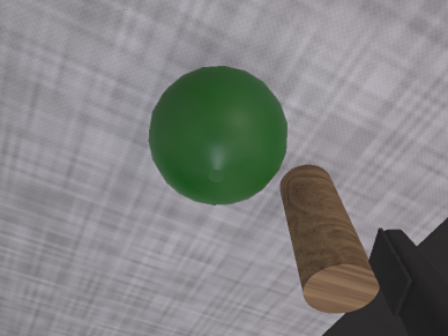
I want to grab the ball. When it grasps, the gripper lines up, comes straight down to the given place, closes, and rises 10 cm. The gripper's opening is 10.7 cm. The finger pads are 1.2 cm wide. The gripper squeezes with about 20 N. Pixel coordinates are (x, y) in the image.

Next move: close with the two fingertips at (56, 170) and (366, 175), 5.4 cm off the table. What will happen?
It slips out as the fingers close.
